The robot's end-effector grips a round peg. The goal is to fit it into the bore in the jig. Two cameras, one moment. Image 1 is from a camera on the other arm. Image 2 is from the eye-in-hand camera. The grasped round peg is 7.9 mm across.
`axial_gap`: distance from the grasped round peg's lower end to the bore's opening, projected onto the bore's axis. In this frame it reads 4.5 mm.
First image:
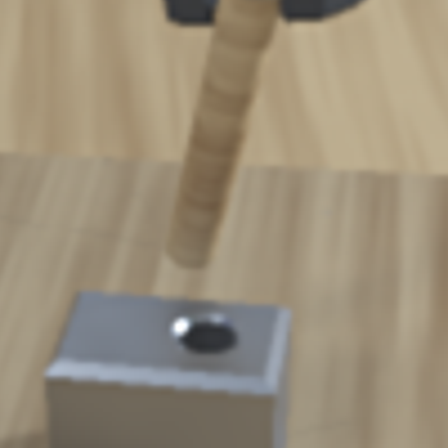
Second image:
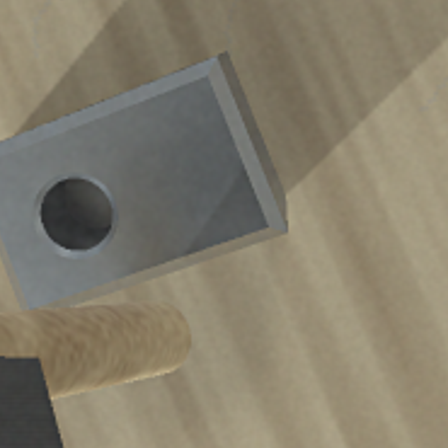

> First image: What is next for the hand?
Tilt the round peg's rear end 8.9° left and 19.8° to the far side, pivoting on its tip. Move the round peg 3 mm right and 16 mm to the near side. Then push it straight in.
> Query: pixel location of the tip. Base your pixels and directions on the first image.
x=190, y=248
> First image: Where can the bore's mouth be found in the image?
x=208, y=333
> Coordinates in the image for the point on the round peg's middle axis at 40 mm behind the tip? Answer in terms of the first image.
x=236, y=58
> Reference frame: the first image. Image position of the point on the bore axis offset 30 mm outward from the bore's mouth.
x=208, y=148
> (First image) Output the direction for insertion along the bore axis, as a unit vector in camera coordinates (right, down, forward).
[0.02, 0.76, 0.65]
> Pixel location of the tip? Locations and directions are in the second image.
x=157, y=337
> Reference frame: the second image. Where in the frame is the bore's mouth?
x=75, y=215
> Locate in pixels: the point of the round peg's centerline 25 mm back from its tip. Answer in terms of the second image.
x=42, y=354
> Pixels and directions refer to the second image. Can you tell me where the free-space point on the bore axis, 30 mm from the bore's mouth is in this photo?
x=6, y=280
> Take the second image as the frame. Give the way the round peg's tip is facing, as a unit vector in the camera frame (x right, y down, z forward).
[0.53, 0.15, 0.84]
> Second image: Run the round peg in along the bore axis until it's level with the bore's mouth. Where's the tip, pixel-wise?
x=162, y=324
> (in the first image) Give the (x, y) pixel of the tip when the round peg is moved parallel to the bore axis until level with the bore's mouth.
x=190, y=274
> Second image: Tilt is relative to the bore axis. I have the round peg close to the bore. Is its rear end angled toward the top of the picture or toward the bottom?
Top
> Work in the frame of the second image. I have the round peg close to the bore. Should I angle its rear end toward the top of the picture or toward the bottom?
Bottom
